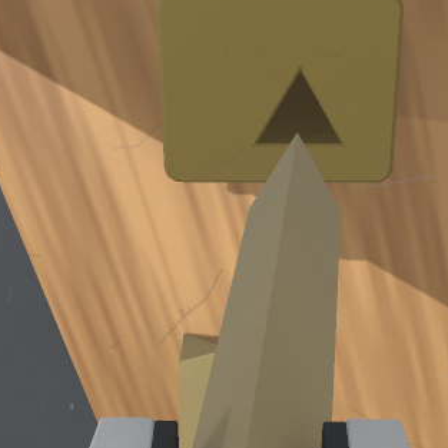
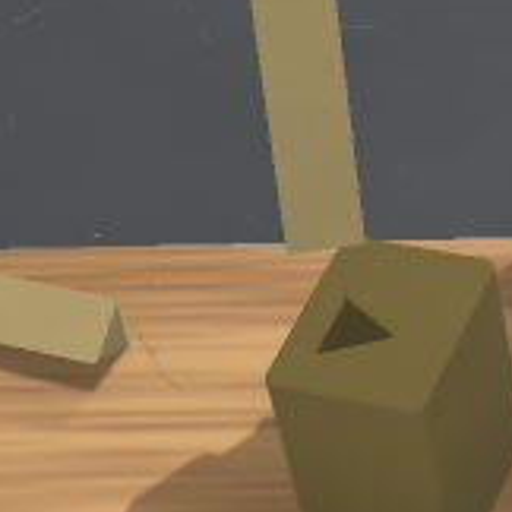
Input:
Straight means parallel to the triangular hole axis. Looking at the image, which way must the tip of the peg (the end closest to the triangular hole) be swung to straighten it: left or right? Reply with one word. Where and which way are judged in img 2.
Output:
right
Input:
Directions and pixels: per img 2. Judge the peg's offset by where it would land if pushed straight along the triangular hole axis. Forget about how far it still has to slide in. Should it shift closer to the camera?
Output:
Yes
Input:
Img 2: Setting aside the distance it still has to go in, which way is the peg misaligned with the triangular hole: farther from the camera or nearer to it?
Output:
Farther
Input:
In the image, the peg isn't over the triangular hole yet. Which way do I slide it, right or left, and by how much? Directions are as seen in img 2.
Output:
Right, 1 mm
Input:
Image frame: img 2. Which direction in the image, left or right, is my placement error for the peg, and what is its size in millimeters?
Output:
Left, 1 mm
